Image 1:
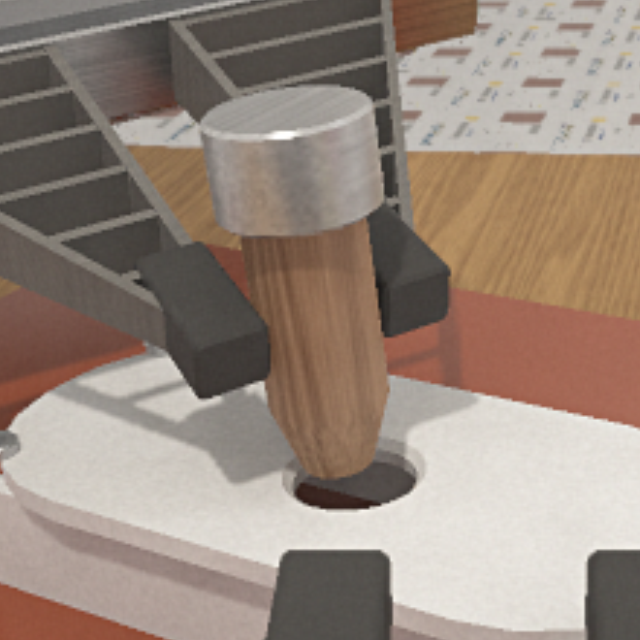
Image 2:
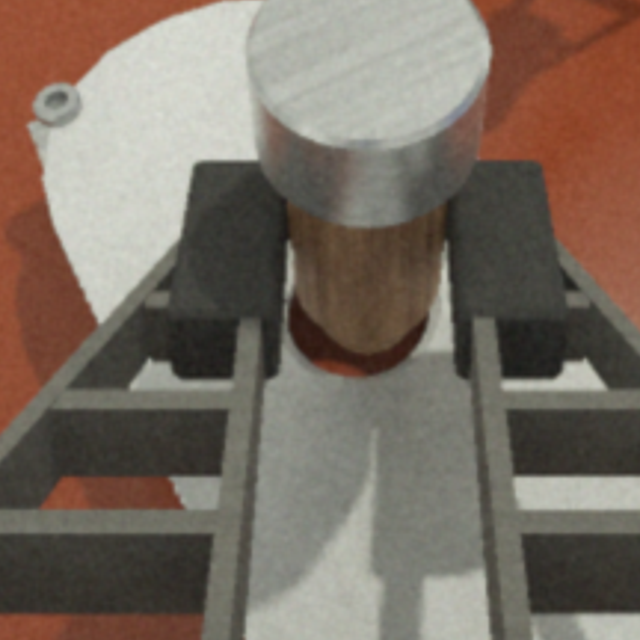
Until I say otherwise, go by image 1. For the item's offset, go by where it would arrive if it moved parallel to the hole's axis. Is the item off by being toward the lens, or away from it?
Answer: Away from the lens, 1.1 mm.

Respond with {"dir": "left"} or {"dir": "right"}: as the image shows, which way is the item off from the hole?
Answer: {"dir": "left"}

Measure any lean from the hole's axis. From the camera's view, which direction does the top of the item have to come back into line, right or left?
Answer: Right

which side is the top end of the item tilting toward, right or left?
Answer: left
